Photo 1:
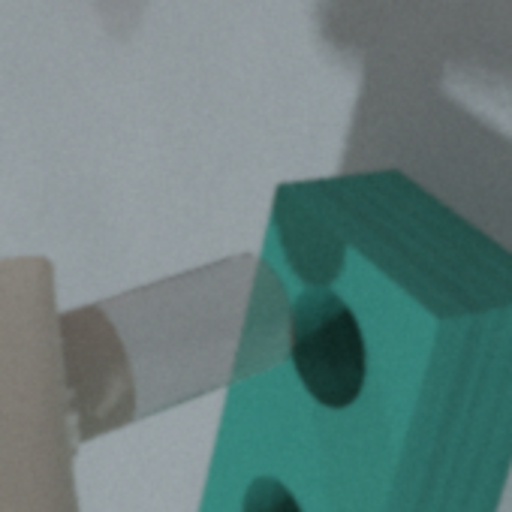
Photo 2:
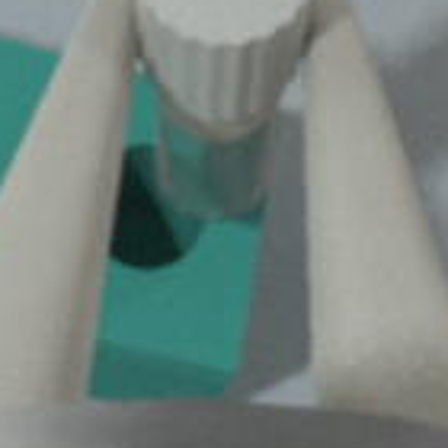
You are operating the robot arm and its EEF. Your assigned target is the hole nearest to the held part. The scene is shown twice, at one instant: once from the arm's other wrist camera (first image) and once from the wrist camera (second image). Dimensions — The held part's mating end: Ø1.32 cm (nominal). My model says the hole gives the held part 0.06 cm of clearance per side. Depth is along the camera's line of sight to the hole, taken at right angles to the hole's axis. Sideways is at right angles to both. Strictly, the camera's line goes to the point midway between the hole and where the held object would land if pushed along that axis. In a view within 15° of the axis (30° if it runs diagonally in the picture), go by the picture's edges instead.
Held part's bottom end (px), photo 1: [264, 306]
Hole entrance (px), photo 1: [325, 346]
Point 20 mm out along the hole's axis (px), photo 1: [186, 376]
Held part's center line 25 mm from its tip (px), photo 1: [74, 376]
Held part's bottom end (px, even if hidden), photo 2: [213, 166]
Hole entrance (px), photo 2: [147, 204]
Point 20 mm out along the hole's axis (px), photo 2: [178, 132]
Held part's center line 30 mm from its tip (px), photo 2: [221, 35]
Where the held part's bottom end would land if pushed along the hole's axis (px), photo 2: [198, 197]
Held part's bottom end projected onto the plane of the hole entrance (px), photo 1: [324, 295]
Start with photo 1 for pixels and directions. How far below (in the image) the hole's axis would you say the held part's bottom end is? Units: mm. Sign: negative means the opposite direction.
-6
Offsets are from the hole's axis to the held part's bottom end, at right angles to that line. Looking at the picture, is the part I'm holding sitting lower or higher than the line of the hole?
higher
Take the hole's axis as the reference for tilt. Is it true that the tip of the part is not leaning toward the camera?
No
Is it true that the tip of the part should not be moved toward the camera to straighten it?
Yes
